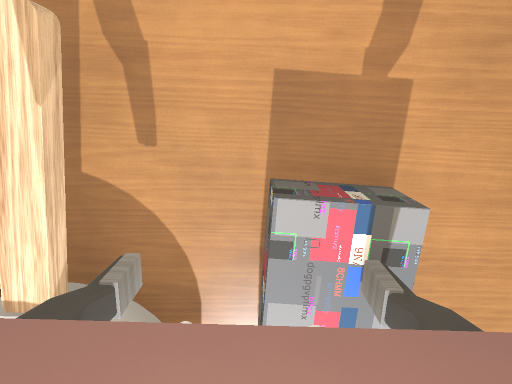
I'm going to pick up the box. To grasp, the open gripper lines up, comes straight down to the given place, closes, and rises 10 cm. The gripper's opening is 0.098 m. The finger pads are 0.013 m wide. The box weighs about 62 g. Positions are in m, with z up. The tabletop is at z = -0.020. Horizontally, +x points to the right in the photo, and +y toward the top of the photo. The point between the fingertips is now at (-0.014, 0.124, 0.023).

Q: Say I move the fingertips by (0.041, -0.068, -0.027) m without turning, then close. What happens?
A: A finger catches its edge, and pushes it aside.
